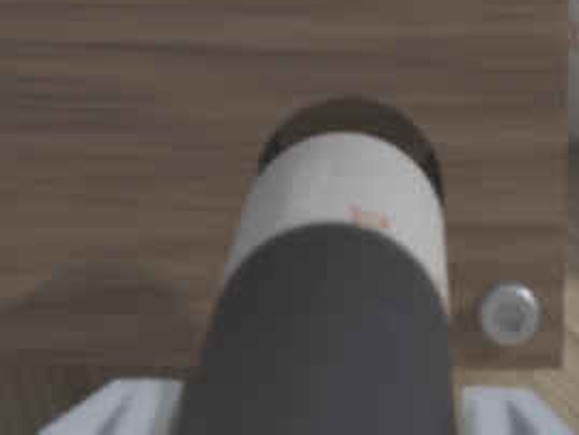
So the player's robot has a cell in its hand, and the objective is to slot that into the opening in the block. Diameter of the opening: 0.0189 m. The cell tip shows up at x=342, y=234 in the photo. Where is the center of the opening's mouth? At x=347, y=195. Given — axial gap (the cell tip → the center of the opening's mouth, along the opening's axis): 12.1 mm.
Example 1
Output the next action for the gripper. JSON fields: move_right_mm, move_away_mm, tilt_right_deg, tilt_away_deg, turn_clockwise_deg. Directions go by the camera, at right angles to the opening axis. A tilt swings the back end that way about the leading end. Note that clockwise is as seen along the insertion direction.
{"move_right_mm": 0.1, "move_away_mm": 0.2, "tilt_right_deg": 0, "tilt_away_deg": 0, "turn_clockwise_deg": 0}
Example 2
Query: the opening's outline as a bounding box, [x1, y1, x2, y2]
[252, 97, 443, 292]
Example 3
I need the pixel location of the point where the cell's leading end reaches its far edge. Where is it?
x=330, y=336
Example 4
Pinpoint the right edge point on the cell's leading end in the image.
x=442, y=245
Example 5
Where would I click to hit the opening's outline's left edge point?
x=252, y=184
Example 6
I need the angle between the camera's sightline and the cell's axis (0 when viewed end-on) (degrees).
19°
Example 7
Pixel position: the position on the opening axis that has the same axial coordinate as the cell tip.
x=342, y=236
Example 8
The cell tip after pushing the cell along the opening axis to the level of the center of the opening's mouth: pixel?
x=347, y=192
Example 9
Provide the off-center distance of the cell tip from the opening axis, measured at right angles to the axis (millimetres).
0.2 mm
